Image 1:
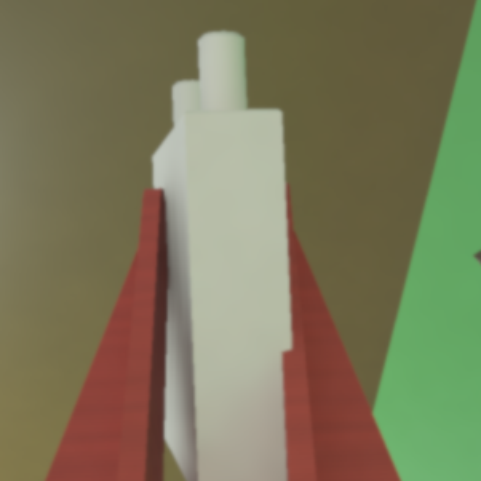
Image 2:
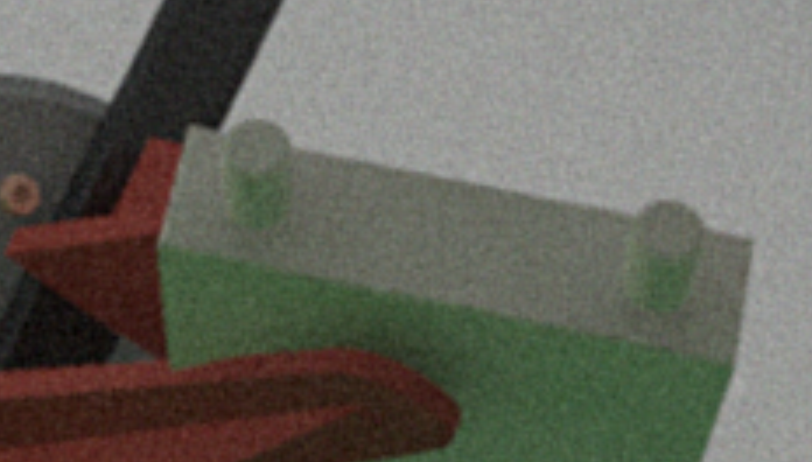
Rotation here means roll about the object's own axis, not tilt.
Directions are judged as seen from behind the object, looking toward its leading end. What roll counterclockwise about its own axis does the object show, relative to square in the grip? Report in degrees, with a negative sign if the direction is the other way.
-11
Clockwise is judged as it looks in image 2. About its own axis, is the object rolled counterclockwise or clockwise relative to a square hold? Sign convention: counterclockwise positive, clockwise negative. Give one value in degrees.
11
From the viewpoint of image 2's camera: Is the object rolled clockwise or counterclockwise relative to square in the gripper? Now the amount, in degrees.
counterclockwise, 11°
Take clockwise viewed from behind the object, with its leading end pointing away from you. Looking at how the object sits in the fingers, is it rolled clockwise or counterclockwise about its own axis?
clockwise
